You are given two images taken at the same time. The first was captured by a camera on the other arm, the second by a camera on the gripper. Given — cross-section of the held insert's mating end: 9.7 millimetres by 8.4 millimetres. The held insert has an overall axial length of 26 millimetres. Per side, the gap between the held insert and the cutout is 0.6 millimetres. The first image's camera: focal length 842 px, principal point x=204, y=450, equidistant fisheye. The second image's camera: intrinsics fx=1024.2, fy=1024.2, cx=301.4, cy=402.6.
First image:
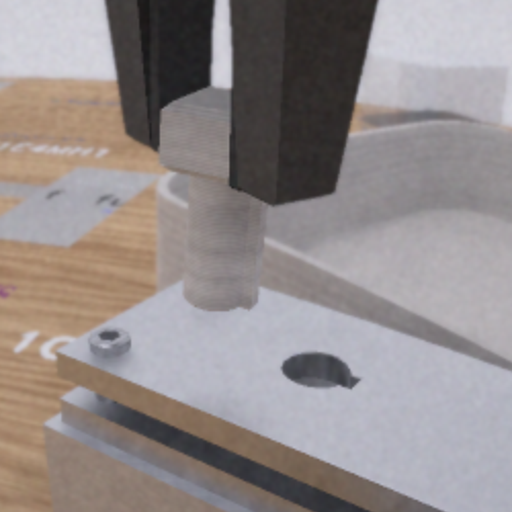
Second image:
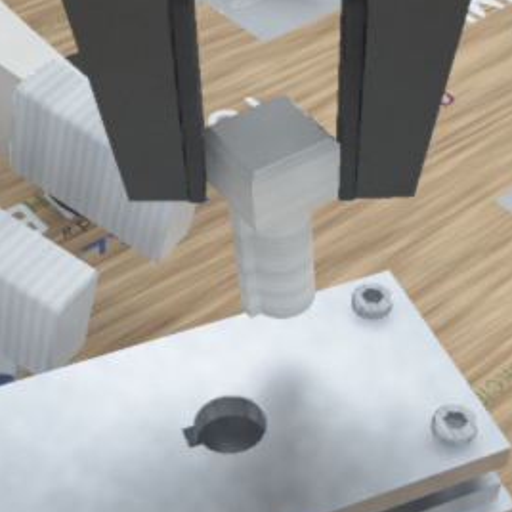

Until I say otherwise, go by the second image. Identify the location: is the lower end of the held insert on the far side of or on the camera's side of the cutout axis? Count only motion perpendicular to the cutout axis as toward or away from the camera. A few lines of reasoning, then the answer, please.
The second image: bottom at x=283, y=297, cutout at x=230, y=423
The first image: bottom at x=214, y=297, cutout at x=316, y=369
Let g be the gap along the axis, d the offset away from the second image's camera, and s the offset to the right in the second image
s ≈ 7.5 mm
In the second image it looks 15.9 mm out along the axis: 0.62 g + 0.79 d - 0.04 s = 15.9
In the first image it looks 7.9 mm out along the axis: 0.87 g - 0.34 d + 0.36 s = 7.9
Solving: g = 10.7 mm, d = 12.1 mm
=> Far side
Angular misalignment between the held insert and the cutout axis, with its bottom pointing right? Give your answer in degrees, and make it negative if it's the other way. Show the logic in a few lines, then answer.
Bottom at x=283, y=297
20 mm back along its center line: x=272, y=176
If it were straight, that would be at x=282, y=174
The difference has a component of 9.9 px left
At about 8.68 px/mm, that's 9.9 / 8.68 = 1.1 mm
Its rear end leans asin(1.1 / 20) = 3° that way, so its bottom points right
=> +3
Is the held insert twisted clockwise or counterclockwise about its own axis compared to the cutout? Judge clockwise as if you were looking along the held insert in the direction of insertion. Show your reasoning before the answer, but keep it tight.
Across its bottom, its midline runs from x=254, y=312 to x=311, y=283
Matched to the cutout, that would run from x=251, y=308 to x=314, y=286
So it's rolled about 10° counterclockwise
=> Counterclockwise
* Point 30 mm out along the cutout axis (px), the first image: x=335, y=157
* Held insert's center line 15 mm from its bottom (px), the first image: x=223, y=189
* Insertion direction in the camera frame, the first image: [-0.02, 0.81, 0.59]
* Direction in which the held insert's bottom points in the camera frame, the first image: [-0.06, 0.78, 0.62]
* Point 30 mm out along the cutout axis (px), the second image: x=217, y=252
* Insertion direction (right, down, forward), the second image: [-0.01, 0.63, 0.78]
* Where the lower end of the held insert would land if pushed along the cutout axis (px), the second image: x=283, y=352
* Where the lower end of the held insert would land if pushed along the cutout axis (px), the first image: x=213, y=369
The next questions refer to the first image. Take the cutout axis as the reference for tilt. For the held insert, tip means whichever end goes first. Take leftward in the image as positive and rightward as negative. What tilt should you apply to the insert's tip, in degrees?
-3°
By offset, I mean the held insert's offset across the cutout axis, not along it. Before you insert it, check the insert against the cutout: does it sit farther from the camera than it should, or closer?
Closer
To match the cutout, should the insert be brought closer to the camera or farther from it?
Farther
